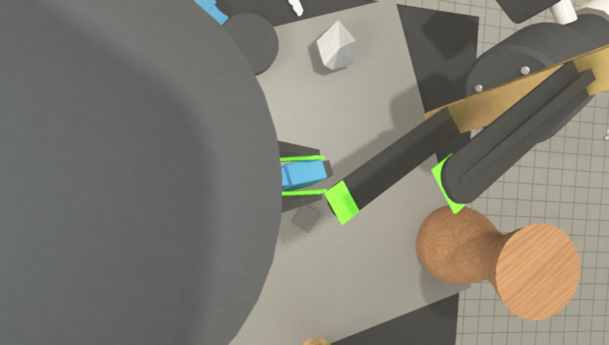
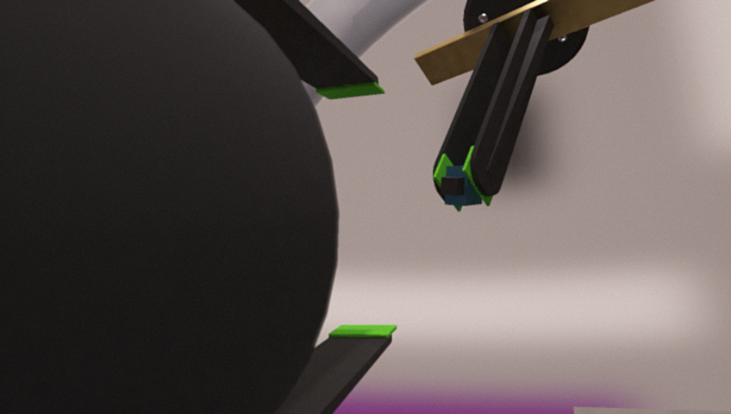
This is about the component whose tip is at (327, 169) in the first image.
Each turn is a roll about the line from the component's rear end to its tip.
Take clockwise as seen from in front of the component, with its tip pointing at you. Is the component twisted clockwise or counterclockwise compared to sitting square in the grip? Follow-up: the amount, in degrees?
clockwise, 14 degrees
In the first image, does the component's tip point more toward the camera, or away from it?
away
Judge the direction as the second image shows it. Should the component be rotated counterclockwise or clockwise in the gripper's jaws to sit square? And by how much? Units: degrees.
counterclockwise, 14 degrees
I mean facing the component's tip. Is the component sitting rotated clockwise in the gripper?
yes
